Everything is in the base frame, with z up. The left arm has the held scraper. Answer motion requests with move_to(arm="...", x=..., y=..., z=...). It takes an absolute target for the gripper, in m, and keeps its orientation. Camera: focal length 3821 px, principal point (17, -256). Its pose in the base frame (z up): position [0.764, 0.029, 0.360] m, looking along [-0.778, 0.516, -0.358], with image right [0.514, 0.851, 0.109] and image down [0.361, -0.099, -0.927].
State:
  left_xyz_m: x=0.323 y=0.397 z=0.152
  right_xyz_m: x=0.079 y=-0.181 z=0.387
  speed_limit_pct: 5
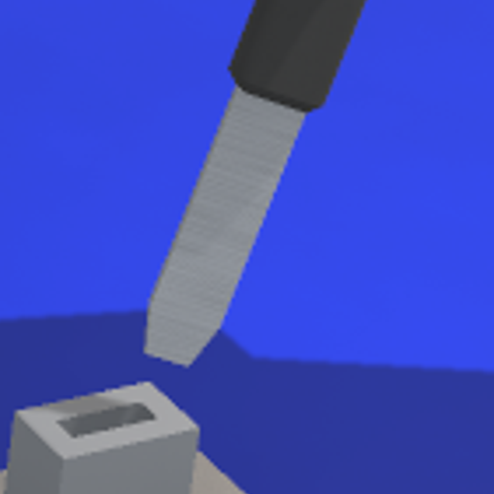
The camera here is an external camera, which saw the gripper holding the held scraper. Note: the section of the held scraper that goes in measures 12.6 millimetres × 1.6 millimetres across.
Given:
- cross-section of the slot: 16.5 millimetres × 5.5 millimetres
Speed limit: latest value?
5%

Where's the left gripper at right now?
x=0.323 y=0.397 z=0.152
